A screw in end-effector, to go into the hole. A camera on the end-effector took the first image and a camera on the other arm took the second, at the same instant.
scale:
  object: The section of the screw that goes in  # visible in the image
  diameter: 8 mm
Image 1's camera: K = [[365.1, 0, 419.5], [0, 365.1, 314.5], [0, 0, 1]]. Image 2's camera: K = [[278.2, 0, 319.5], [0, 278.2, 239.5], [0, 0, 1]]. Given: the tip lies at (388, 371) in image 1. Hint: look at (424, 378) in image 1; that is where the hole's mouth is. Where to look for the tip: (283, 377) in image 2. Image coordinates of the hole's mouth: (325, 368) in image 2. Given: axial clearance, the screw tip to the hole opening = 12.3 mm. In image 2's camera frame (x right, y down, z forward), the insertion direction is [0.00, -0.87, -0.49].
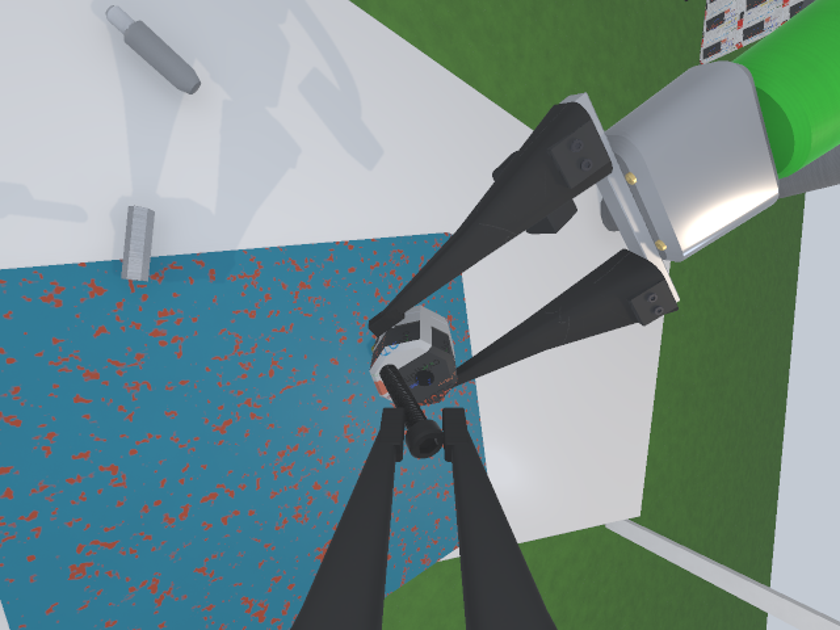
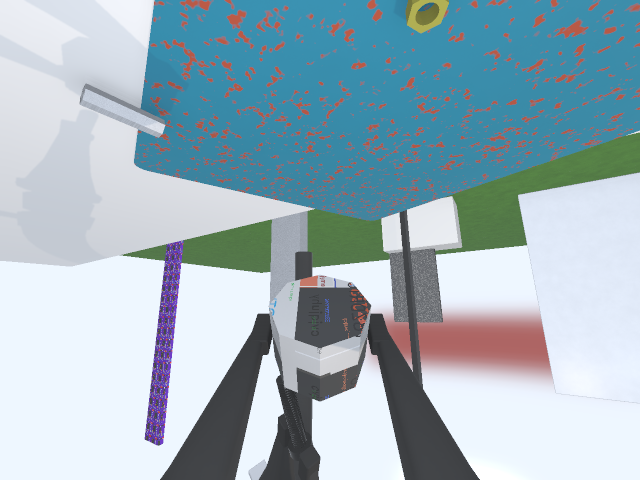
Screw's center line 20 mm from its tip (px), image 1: (404, 401)
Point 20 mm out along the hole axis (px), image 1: (424, 409)
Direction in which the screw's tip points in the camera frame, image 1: [-0.38, -0.43, 0.82]
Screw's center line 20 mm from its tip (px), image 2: (292, 412)
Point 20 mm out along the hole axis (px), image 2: (324, 394)
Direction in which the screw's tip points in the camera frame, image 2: [-0.20, -0.96, -0.17]
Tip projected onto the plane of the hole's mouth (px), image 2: (281, 361)
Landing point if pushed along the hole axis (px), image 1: (390, 353)
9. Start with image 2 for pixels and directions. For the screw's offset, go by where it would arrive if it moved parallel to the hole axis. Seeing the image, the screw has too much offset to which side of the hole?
The left
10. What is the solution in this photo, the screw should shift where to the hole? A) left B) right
B
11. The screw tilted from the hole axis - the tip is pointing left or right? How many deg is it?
9.8° left
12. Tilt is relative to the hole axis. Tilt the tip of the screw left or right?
Right
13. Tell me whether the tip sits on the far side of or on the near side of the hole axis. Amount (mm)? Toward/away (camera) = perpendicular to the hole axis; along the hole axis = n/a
5.5 mm to the far side
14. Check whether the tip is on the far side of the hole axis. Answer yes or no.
Yes
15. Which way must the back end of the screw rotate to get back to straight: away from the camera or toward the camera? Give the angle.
Away from the camera, 20.5°
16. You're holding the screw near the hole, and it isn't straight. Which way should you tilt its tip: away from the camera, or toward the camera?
toward
